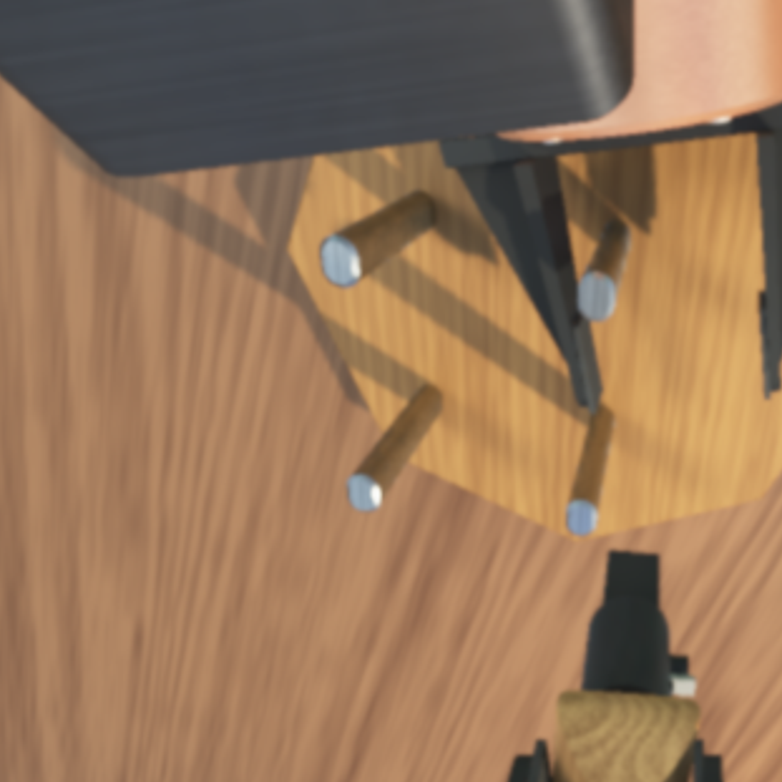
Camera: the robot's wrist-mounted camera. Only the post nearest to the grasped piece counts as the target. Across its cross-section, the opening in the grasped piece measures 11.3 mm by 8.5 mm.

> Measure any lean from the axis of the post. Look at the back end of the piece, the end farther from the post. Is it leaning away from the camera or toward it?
Toward it

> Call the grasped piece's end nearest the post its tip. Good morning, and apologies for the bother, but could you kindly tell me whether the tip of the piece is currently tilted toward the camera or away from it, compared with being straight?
Away

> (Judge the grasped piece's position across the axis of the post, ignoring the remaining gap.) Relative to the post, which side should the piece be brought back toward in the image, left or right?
Left

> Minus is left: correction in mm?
-14.6 mm

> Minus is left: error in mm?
14.6 mm
